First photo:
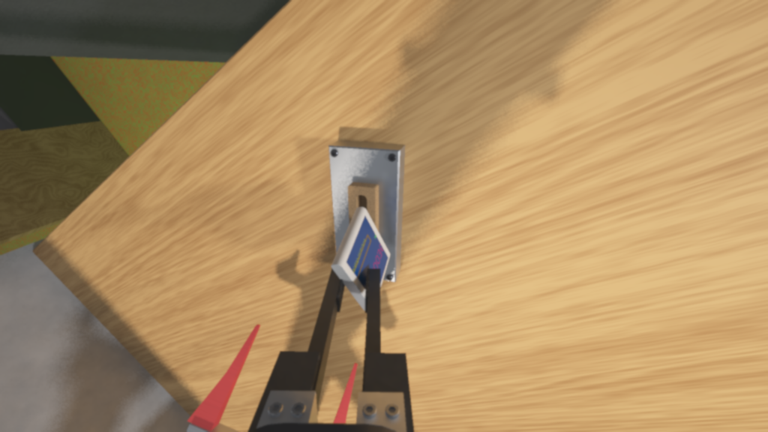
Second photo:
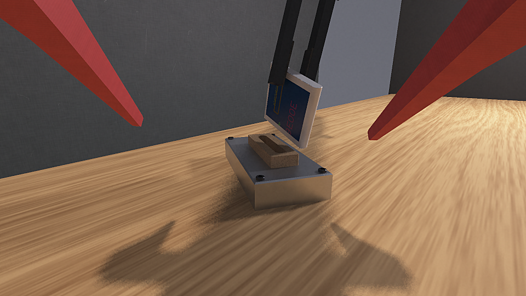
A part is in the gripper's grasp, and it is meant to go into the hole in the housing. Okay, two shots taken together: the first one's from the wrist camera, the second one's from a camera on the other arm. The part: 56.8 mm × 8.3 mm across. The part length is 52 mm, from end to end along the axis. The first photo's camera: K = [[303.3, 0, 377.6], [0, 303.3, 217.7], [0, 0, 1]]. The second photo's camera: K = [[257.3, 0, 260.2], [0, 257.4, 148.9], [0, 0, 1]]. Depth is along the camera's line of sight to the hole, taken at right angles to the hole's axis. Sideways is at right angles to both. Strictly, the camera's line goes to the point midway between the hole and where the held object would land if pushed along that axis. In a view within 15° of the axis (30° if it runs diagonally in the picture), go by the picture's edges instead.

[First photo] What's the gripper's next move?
Tilt the part's tail end 10° left and 17° toward the camera, pivoting on its leading end. Twist it 17° clockwise, as seen from its tail end. Move the part 10.6 mm left and 8.2 mm away from the camera. Then guide it straight in.
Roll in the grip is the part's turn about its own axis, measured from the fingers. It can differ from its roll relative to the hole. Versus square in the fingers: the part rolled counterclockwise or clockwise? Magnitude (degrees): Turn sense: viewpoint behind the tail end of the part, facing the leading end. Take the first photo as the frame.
Counterclockwise, 23°
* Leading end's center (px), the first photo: [374, 233]
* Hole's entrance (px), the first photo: [362, 227]
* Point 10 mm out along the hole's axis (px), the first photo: [358, 233]
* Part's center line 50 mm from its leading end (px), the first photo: [355, 287]
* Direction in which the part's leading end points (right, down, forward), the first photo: [0.25, -0.70, 0.67]
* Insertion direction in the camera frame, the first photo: [0.27, -0.42, 0.87]
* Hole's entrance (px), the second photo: [270, 143]
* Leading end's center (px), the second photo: [284, 131]
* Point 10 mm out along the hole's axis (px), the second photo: [270, 131]
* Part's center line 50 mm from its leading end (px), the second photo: [294, 76]
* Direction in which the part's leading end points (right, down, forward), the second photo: [-0.10, 0.80, 0.59]
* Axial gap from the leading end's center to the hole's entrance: 9.6 mm
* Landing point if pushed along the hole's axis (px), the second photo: [283, 141]
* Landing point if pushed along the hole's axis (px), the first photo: [377, 227]
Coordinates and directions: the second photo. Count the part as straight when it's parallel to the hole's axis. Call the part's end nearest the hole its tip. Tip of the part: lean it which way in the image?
Right
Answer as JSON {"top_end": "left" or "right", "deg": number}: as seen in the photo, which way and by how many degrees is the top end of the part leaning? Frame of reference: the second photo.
{"top_end": "right", "deg": 7}
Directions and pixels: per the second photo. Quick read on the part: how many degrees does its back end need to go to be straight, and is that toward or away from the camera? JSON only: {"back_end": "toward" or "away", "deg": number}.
{"back_end": "away", "deg": 19}
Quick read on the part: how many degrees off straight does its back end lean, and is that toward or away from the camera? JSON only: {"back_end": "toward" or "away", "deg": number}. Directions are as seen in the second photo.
{"back_end": "toward", "deg": 19}
